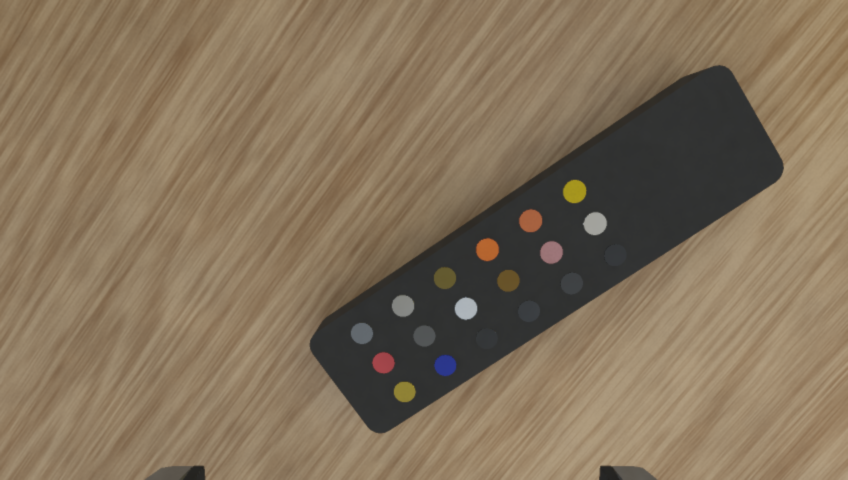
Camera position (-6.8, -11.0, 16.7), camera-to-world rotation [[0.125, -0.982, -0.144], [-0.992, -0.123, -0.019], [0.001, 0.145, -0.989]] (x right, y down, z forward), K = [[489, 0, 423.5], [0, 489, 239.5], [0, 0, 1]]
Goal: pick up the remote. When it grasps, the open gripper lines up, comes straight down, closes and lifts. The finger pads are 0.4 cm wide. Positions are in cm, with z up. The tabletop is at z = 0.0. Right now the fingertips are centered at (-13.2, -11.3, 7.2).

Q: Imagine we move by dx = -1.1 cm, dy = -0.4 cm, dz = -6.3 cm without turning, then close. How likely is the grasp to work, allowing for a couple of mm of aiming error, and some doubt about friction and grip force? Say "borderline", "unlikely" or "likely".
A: unlikely

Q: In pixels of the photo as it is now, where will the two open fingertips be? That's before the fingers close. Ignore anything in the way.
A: (296, 391) and (539, 391)
